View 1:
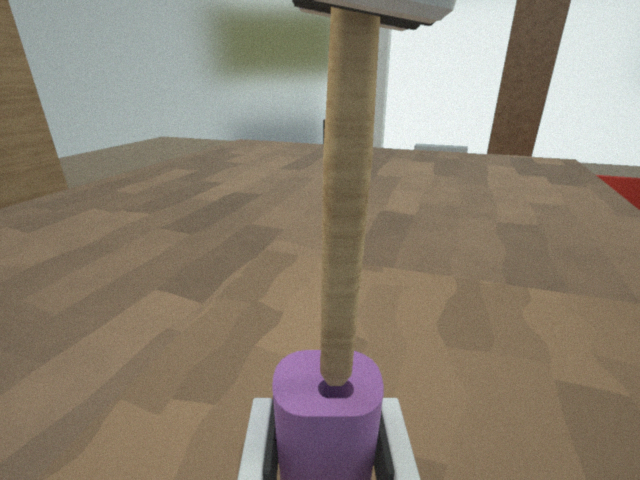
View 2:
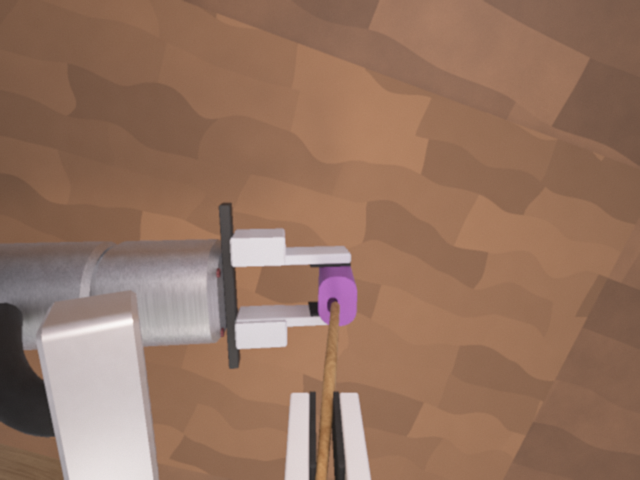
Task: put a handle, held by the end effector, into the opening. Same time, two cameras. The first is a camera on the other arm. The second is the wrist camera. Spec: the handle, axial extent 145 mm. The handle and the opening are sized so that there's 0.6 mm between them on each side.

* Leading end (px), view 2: [335, 305]
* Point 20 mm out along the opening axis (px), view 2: [334, 322]
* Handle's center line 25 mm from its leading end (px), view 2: [333, 328]
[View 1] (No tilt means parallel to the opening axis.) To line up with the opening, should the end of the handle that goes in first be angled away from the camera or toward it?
toward
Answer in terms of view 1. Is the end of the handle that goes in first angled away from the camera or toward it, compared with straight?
away
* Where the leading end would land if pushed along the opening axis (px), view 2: [335, 305]
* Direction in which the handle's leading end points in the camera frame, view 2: [0.10, -0.23, 0.97]
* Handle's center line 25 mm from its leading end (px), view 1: [339, 310]
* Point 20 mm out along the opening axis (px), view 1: [338, 329]
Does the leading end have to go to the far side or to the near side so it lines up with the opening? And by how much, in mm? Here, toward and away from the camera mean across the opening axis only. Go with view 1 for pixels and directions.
Near side, 2 mm
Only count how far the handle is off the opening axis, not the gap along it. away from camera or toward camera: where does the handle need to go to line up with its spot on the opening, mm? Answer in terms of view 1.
toward camera, 2 mm
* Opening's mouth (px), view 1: [335, 388]
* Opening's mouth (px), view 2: [332, 305]
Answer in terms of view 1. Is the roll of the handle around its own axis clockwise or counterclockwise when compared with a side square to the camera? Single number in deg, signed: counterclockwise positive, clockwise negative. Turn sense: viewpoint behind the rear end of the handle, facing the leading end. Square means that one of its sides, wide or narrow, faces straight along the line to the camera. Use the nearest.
6
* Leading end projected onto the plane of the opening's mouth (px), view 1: [335, 383]
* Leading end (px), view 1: [335, 380]
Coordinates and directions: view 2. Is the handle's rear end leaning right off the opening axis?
No
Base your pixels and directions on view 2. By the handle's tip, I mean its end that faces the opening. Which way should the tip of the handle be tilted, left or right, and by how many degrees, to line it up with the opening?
Left, 4 degrees
